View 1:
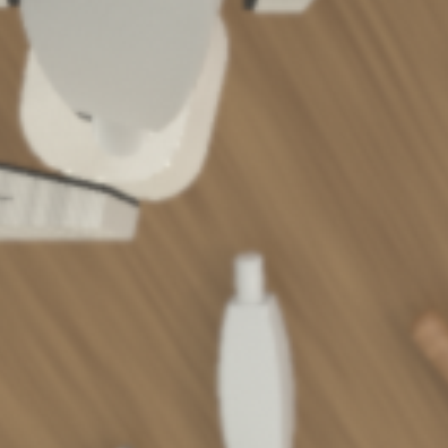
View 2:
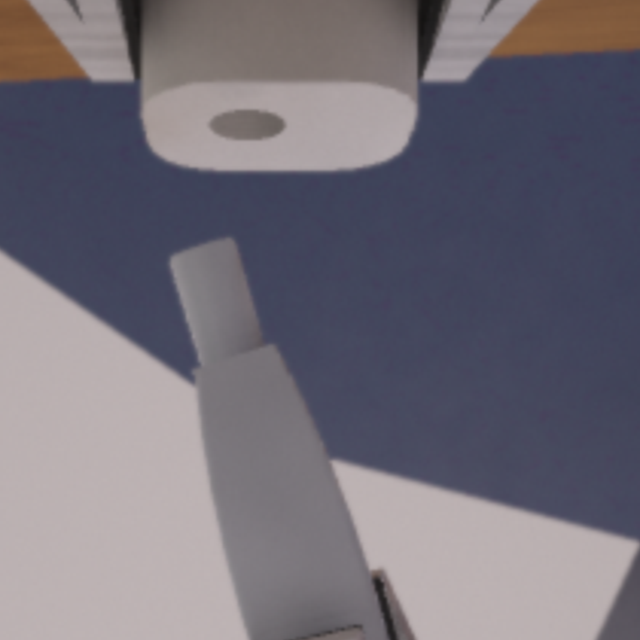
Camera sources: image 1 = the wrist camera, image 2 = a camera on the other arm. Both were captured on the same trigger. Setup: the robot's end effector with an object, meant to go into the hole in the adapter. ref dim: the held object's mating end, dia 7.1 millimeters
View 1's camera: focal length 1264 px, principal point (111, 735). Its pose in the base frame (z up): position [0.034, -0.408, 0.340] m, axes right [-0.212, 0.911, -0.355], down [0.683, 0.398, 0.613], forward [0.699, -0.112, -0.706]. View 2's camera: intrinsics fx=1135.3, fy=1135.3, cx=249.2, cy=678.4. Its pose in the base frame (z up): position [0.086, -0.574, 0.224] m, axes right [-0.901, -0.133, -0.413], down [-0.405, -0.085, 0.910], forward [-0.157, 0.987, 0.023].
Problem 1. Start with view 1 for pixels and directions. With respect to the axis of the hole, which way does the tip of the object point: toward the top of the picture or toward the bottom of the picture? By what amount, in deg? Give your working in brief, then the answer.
Tip at (121, 128)
20 mm back along its center line: (126, 43)
If it were straight, that would be at (78, 94)
The difference has a component of 51.9 px toward the top of the picture
At about 10.62 px/mm, that's 51.9 / 10.62 = 4.9 mm
Its back end leans asin(4.9 / 20) = 14° that way, so its tip points toward the bottom of the picture
Answer: down, 14°
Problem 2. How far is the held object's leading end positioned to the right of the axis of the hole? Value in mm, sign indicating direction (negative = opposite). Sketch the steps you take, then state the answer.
Tip at (121, 128), hole at (96, 89)
Gap along the axis ≈ 9.7 mm
Pushed straight in, it lands at (139, 141)
Its miss has a component of 43.2 px right
Scale that way ≈ 7.7 px/mm
Offset = 43.2 / 7.7 = 5.6 mm
Answer: 5.6
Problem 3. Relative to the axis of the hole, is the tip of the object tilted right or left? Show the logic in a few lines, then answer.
Tip at (121, 128)
20 mm back along its center line: (126, 43)
If it were straight, that would be at (78, 94)
The difference has a component of 44.9 px right
At about 9.32 px/mm, that's 44.9 / 9.32 = 4.8 mm
Its back end leans asin(4.8 / 20) = 14° that way, so its tip points left
Answer: left
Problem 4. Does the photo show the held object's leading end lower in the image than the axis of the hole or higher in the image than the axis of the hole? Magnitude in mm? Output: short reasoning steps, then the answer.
Tip at (121, 128), hole at (96, 89)
Gap along the axis ≈ 9.7 mm
Pushed straight in, it lands at (139, 141)
Its miss has a component of 54.1 px toward the bottom of the picture
Scale that way ≈ 8.67 px/mm
Offset = 54.1 / 8.67 = 6.2 mm
Answer: lower, 6.2 mm
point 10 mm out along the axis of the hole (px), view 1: (75, 72)
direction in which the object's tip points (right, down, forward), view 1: [-0.01, -0.04, 1.00]
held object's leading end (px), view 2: (201, 248)
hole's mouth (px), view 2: (247, 125)
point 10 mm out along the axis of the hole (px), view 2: (247, 231)
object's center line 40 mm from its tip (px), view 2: (308, 607)
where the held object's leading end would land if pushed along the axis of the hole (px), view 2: (200, 152)
